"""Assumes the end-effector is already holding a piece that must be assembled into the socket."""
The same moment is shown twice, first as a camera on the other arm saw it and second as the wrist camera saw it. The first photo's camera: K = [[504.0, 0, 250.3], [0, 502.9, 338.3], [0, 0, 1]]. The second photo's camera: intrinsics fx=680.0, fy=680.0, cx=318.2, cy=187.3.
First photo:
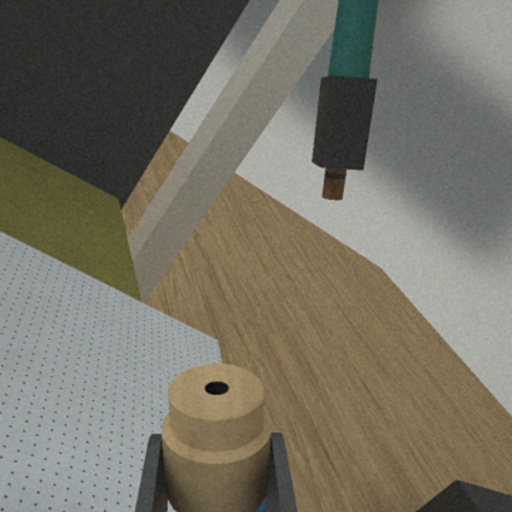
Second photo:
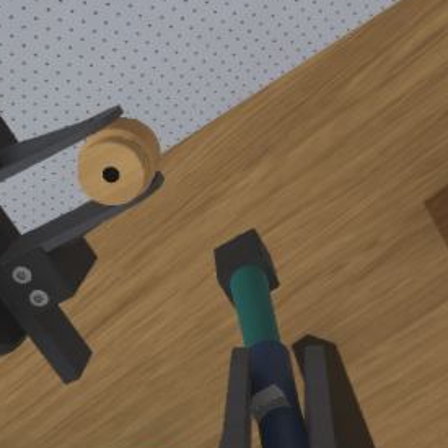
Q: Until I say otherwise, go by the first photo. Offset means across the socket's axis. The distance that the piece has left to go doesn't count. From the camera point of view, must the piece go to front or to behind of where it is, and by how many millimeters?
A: To front, 27.0 mm

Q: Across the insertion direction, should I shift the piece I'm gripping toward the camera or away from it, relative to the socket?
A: I should shift it toward the camera.

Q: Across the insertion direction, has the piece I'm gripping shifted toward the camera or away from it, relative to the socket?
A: It has shifted away from the camera.

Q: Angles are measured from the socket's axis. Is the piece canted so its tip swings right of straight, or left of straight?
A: Left

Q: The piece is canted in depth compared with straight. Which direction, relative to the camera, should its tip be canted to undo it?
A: Away from the camera

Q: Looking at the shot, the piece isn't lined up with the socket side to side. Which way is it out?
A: Right

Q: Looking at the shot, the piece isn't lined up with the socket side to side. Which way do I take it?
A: Left
